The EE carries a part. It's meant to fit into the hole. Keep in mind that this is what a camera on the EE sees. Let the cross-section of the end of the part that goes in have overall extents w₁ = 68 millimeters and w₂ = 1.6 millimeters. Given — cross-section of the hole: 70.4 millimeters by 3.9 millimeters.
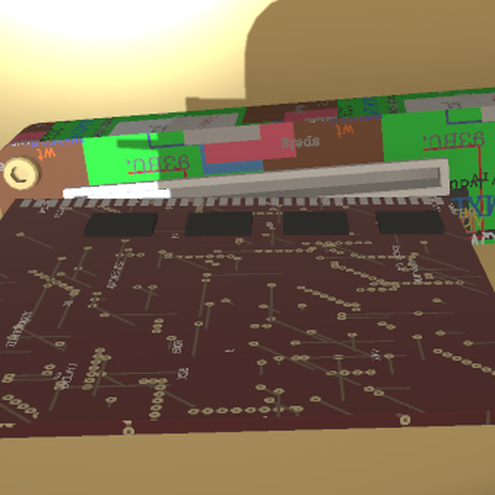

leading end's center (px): [236, 202]
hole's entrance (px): [258, 192]
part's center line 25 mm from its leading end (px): [230, 260]
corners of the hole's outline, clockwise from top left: [73, 197], [439, 167], [440, 187], [76, 216]
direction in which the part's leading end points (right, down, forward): [-0.10, -0.33, 0.94]
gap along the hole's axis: 34.7 mm
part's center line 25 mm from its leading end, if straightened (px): [220, 261]
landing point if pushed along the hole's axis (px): [253, 142]

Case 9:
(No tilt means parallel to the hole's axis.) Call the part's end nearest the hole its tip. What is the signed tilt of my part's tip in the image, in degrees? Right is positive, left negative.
-3°

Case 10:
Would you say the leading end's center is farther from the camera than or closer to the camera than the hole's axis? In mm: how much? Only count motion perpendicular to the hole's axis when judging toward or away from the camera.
9.4 mm closer

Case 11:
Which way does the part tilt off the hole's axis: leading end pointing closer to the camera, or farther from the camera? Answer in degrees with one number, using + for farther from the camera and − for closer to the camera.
1

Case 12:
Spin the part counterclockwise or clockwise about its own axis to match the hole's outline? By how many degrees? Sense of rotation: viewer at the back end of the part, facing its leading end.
6 deg counterclockwise
